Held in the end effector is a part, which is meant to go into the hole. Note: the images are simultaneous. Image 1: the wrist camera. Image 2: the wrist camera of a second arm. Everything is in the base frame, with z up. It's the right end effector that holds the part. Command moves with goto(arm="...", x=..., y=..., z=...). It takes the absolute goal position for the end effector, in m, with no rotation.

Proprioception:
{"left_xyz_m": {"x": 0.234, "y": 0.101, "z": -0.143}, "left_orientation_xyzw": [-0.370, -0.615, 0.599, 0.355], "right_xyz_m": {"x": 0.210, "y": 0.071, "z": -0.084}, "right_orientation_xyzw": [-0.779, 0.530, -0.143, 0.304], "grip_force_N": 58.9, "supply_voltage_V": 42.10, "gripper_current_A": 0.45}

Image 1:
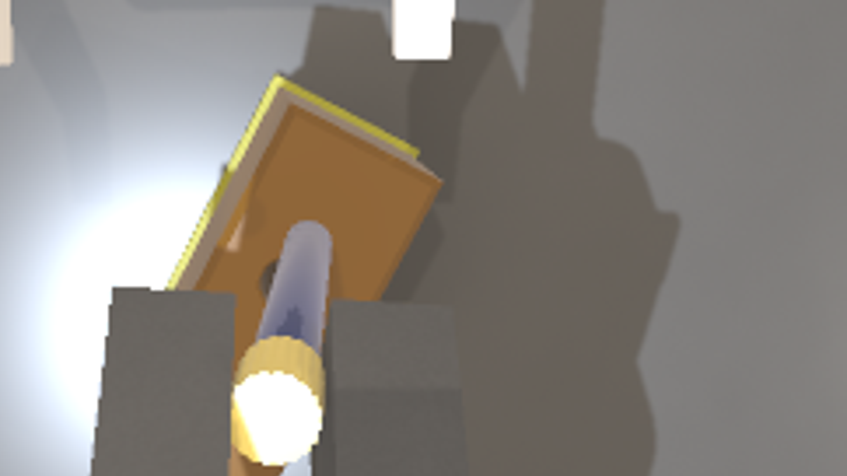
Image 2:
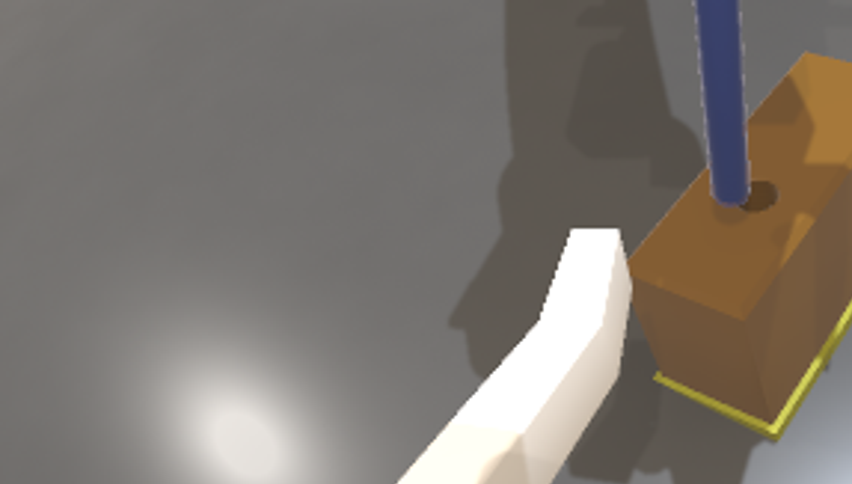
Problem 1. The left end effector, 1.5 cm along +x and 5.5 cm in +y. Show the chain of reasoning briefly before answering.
Now at {"x": 0.234, "y": 0.101, "z": -0.143}
Move by {"x": 0.015, "y": 0.055, "z": 0.000}
x: 0.234 + 0.015 = 0.249
y: 0.101 + 0.055 = 0.156
z: -0.143 + 0.000 = -0.143
Answer: goto(arm="left", x=0.249, y=0.156, z=-0.143)
